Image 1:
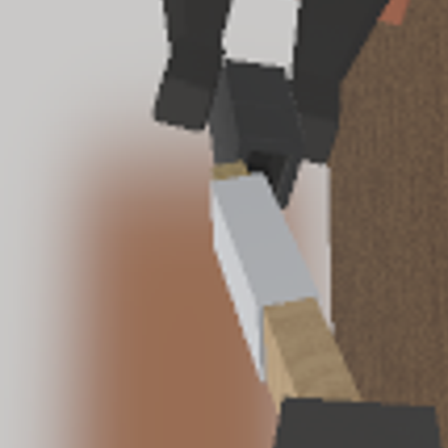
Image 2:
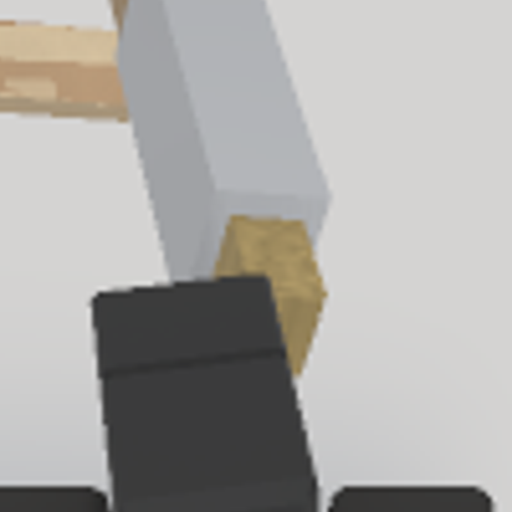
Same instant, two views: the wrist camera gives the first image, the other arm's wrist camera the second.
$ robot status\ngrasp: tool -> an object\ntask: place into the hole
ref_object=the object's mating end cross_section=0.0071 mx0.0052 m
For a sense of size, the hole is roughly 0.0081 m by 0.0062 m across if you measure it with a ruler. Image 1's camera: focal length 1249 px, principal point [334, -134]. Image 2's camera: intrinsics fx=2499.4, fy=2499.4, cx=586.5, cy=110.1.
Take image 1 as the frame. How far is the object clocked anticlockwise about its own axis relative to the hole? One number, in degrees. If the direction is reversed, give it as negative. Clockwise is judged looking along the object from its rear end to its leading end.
16
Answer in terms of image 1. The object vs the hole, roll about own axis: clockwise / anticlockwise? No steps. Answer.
Anticlockwise
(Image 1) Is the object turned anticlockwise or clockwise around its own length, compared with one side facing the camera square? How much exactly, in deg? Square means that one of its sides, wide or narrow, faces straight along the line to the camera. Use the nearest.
Hard to tell from this view: somewhere between 25 degrees clockwise and 3 degrees anticlockwise. A closer look or another angle would help.
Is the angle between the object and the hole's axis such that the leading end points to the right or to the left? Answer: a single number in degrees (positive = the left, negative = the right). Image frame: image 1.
7
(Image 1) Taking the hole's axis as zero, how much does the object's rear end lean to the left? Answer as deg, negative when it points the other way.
-7
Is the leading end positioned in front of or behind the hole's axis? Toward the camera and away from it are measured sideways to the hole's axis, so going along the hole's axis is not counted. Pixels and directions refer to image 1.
In front
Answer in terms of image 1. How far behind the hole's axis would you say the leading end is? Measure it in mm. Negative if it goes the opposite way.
-2.1
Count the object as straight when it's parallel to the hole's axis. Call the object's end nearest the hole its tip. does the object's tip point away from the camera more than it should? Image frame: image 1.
yes
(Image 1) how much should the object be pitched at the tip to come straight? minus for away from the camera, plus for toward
+7°
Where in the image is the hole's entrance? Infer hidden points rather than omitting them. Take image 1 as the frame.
[263, 174]
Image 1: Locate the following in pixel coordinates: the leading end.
[227, 183]
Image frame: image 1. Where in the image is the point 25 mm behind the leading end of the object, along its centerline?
[263, 271]
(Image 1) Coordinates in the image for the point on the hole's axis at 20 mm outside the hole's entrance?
[281, 258]
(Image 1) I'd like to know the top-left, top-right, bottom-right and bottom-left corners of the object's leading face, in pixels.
[210, 165], [242, 160], [245, 200], [212, 206]
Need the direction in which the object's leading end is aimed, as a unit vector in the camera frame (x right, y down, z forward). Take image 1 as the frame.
[-0.28, -0.26, 0.93]
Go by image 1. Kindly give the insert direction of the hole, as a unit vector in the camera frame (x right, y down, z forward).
[-0.18, -0.40, 0.90]
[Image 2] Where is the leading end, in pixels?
[277, 336]
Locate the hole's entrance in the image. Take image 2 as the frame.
[187, 366]
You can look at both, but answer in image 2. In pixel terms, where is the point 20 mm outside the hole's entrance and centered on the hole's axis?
[162, 216]
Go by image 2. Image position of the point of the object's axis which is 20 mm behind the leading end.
[225, 157]
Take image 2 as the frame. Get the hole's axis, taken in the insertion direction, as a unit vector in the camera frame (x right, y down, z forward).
[0.23, 0.45, -0.86]
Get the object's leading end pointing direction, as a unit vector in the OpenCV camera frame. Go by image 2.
[0.28, 0.58, -0.76]
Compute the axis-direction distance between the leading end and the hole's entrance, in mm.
2.8
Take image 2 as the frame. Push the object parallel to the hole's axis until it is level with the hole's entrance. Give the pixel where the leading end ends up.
[282, 359]
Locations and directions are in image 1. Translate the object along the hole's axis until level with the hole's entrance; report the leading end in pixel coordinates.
[226, 172]
